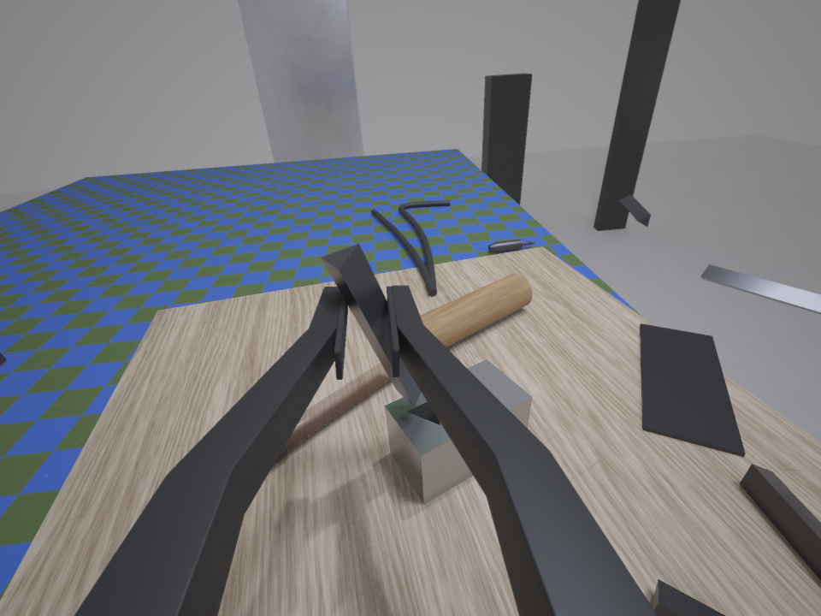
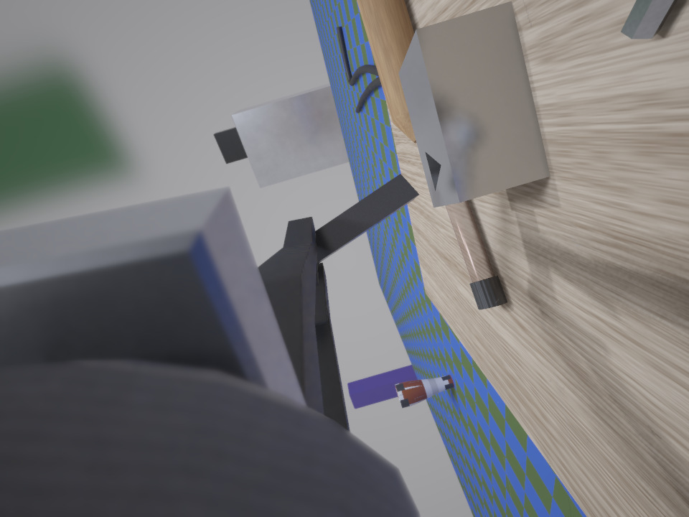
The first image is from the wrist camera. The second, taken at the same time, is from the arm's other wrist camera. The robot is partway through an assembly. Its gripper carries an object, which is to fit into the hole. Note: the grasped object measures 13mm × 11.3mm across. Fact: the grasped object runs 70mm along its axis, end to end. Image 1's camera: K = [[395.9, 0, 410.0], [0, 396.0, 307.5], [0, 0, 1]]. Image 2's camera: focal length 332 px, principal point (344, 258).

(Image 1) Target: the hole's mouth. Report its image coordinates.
(428, 410)

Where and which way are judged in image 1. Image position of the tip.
(412, 392)

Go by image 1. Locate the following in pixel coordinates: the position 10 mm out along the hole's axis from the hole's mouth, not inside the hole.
(427, 393)

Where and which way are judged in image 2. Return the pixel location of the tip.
(411, 189)

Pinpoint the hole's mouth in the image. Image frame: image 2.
(433, 169)

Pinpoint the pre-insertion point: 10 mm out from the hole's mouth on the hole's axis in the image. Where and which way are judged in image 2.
(408, 177)

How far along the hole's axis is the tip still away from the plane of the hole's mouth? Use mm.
9 mm

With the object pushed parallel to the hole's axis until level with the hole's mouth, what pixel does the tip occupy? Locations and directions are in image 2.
(433, 182)

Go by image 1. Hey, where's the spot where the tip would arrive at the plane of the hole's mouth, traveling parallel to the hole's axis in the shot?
(413, 408)

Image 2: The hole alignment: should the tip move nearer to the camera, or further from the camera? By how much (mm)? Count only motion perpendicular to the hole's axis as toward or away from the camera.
4 mm nearer

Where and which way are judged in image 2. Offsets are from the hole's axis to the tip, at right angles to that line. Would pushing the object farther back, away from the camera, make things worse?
Yes

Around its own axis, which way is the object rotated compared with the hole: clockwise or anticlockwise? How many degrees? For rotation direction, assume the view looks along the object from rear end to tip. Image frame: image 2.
24° clockwise

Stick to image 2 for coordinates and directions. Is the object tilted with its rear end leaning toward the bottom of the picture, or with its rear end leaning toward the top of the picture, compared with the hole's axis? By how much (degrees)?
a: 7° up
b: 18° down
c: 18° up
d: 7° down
b

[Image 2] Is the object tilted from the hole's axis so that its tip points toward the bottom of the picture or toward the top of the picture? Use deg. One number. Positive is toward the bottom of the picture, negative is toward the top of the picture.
-18
